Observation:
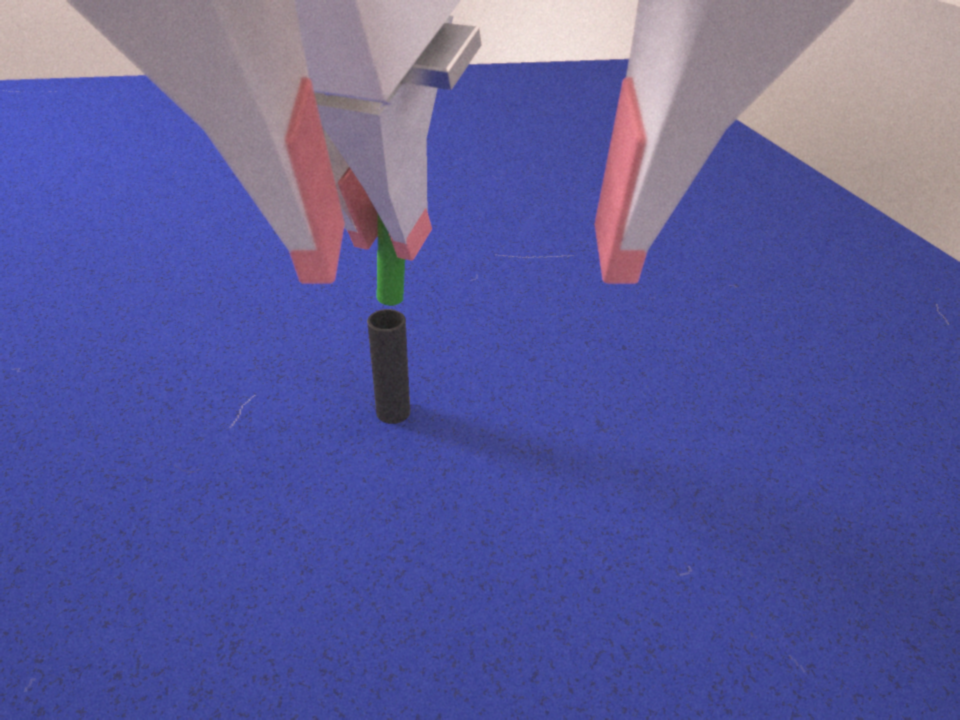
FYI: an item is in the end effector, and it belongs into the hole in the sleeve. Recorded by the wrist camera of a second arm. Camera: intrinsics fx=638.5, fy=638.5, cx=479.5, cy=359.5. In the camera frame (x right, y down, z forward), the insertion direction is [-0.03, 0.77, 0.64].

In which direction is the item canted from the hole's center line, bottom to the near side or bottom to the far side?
far side
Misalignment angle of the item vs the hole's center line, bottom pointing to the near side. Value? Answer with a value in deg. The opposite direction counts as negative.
-3
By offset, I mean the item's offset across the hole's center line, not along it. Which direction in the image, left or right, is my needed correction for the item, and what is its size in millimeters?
Left, 2.1 mm
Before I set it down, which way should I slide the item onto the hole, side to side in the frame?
Left
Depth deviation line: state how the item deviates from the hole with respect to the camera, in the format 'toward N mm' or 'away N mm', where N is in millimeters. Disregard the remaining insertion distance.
away 3.5 mm
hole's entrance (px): (386, 319)
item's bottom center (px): (390, 298)
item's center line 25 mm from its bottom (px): (391, 246)
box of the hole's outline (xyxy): [370, 310, 402, 329]
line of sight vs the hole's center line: 54°
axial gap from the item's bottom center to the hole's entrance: 8.0 mm
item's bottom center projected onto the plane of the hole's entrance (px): (391, 314)
